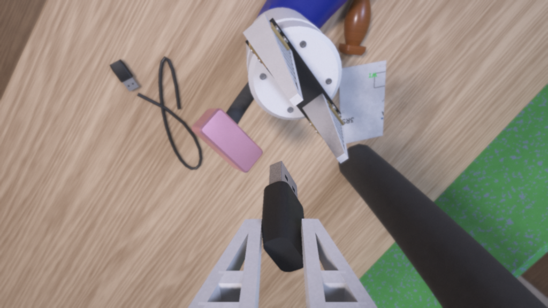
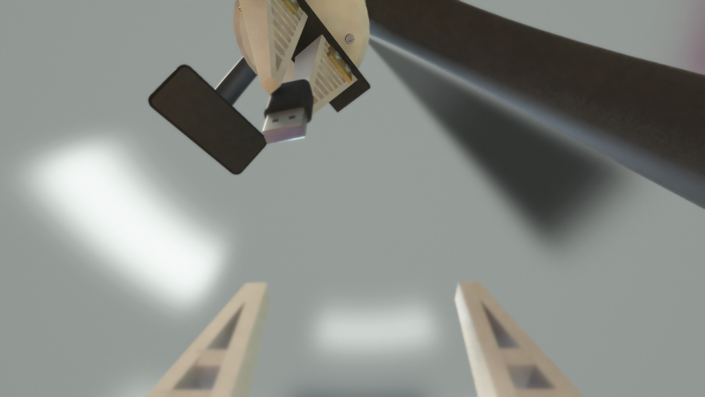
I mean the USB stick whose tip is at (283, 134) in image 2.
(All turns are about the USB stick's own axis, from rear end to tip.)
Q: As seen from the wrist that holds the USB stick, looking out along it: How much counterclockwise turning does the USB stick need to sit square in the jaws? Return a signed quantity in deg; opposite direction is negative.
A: -27
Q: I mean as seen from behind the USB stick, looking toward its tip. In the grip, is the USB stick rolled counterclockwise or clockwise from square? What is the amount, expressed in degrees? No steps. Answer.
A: 27° counterclockwise
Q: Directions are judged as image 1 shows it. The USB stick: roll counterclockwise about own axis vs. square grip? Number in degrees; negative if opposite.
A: 27
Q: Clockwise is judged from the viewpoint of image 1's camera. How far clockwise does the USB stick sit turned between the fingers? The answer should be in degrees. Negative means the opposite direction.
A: -27
